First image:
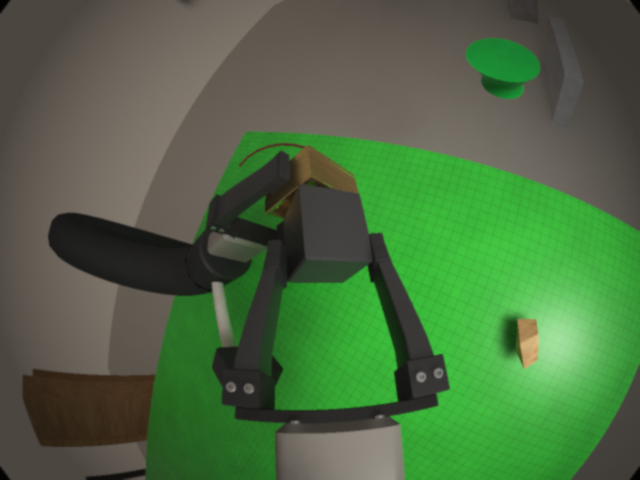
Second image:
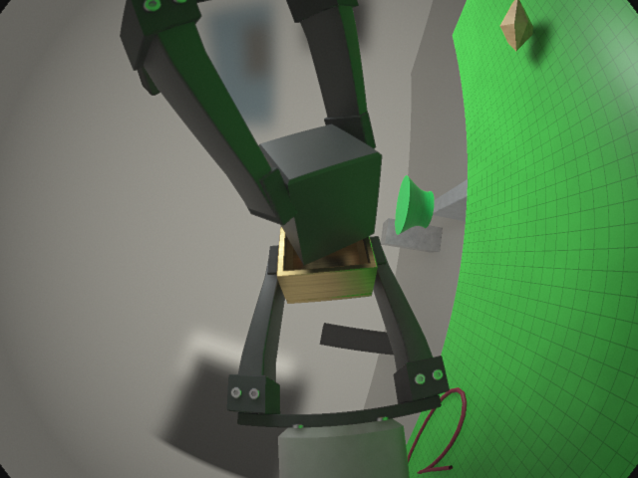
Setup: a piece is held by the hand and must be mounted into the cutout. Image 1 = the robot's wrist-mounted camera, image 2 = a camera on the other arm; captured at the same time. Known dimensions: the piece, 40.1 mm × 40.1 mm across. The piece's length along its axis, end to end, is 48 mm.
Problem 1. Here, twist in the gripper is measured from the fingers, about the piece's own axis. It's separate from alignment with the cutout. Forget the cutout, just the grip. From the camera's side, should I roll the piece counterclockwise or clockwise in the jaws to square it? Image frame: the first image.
counterclockwise

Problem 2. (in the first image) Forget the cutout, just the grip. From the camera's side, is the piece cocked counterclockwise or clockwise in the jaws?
clockwise

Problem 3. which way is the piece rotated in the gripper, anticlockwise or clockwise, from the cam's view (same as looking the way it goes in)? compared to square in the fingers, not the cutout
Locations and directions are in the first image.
clockwise

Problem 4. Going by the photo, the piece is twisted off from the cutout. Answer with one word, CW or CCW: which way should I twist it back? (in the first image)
CW

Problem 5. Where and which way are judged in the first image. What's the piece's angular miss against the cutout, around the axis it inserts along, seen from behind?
23.8 degrees counterclockwise

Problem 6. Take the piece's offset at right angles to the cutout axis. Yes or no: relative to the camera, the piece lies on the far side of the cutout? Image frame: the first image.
No

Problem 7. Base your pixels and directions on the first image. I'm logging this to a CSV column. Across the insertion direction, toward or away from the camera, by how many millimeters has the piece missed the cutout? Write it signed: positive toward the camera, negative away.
4

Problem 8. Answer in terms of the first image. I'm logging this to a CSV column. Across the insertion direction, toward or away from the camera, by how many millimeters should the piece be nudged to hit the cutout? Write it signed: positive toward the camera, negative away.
-4

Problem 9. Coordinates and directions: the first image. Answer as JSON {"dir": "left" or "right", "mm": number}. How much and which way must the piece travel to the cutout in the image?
{"dir": "left", "mm": 4}

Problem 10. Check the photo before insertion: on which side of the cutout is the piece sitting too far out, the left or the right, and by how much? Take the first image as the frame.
The right, 4 mm

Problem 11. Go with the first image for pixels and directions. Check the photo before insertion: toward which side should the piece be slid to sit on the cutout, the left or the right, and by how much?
The left, 4 mm
